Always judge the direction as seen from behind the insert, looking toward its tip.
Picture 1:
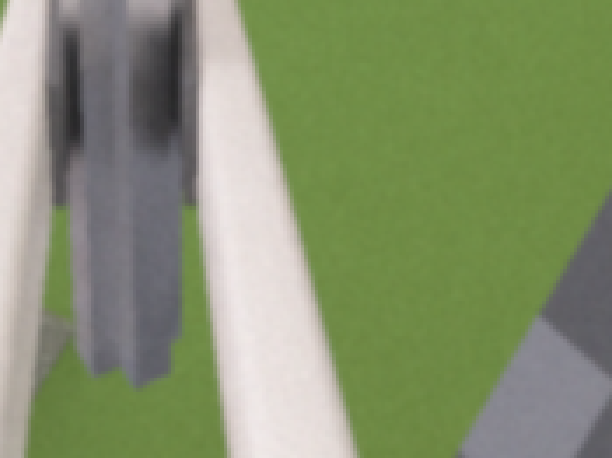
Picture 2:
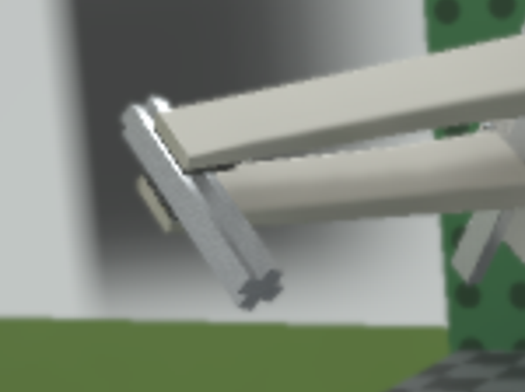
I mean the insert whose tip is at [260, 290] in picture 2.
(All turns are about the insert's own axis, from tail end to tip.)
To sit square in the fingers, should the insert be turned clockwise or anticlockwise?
clockwise
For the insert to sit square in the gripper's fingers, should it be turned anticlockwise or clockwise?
clockwise
